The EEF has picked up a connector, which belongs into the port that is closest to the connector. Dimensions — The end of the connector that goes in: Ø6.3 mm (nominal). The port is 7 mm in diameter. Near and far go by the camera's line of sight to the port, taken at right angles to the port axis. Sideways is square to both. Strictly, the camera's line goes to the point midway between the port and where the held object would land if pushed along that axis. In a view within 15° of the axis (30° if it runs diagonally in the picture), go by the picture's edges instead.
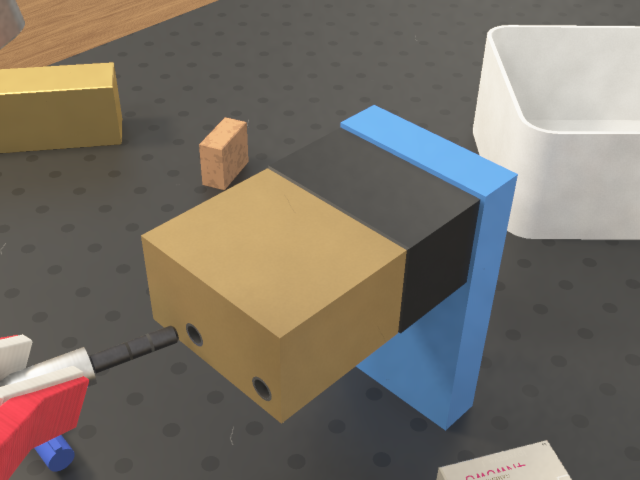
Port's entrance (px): (194, 334)
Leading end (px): (176, 333)
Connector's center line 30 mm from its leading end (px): (90, 365)
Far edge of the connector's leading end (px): (175, 334)
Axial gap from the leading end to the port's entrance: 3.8 mm
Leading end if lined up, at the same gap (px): (185, 340)
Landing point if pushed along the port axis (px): (185, 327)
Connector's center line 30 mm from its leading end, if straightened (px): (101, 380)
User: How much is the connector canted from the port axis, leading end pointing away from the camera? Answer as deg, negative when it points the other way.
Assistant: -12.3
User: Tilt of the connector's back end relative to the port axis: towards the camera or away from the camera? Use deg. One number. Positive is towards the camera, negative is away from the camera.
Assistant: -12.3
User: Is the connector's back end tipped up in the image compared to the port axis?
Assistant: Yes
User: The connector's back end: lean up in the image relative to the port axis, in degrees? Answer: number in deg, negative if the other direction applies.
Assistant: 11.8
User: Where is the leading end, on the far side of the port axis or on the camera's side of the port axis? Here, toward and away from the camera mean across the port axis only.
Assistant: Far side
